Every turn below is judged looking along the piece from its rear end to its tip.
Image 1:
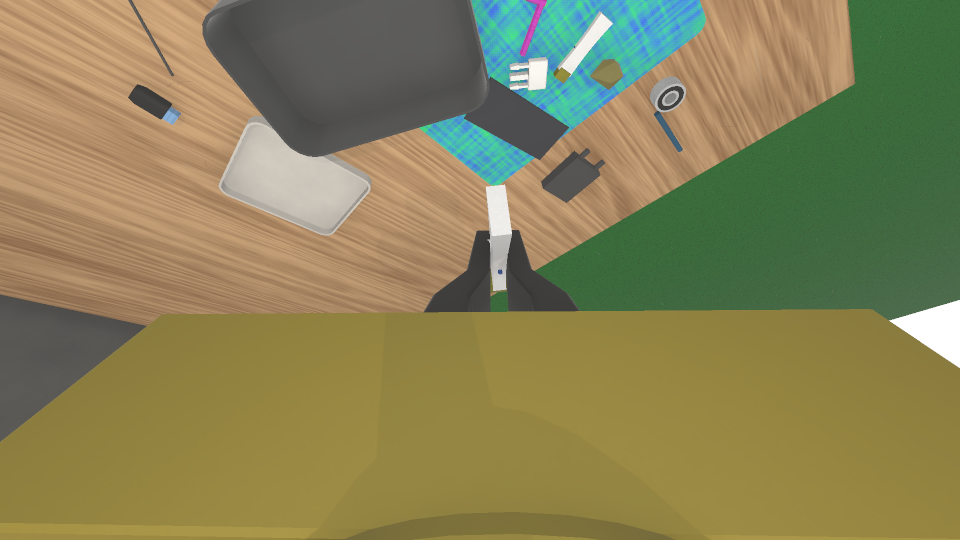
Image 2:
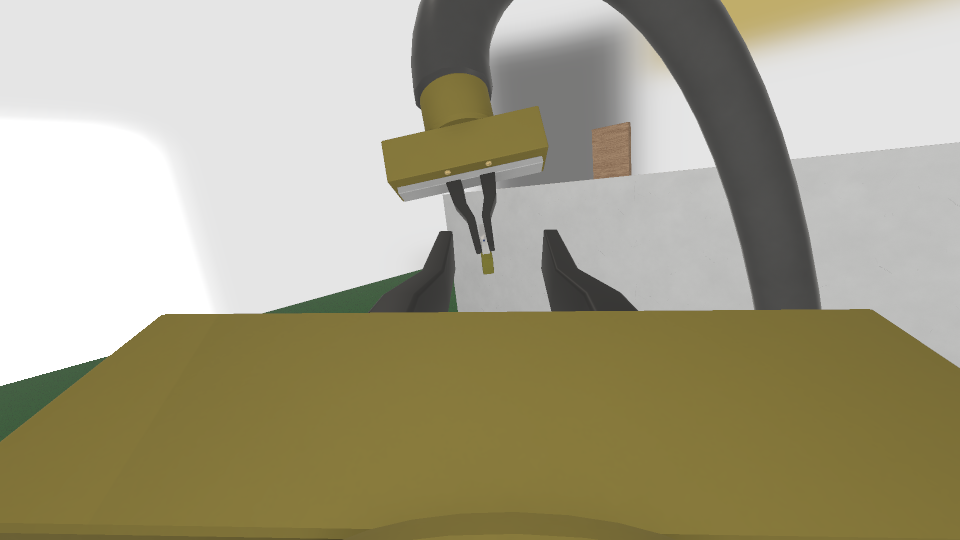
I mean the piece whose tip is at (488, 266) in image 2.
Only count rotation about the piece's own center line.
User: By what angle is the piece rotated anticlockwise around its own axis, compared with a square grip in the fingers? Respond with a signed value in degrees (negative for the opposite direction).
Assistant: 6
